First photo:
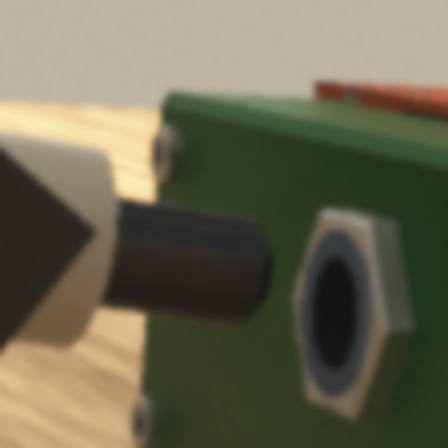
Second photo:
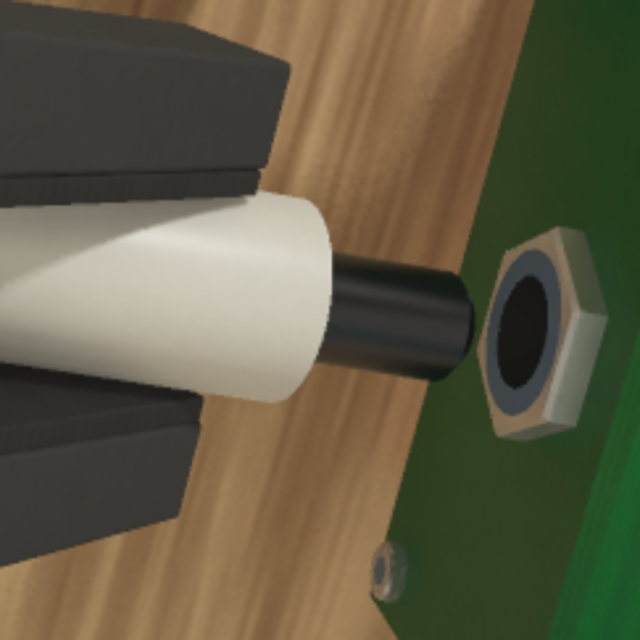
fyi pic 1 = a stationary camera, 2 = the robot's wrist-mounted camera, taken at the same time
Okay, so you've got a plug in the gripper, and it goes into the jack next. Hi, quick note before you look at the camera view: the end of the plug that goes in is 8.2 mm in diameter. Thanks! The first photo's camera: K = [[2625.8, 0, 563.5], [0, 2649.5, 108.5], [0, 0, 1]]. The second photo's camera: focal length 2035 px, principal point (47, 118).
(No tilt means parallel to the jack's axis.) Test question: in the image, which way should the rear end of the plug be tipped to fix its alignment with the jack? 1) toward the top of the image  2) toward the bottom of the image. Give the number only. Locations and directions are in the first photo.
2
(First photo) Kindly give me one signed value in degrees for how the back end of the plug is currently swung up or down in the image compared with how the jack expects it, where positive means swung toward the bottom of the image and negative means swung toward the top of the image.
-7°
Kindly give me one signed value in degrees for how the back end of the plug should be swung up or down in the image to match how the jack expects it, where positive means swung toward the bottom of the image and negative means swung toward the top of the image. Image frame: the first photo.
+7°
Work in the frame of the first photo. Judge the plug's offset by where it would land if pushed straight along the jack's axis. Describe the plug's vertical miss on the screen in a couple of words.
Too far up
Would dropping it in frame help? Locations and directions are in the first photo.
Yes
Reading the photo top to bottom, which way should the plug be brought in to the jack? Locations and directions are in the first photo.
Toward the bottom
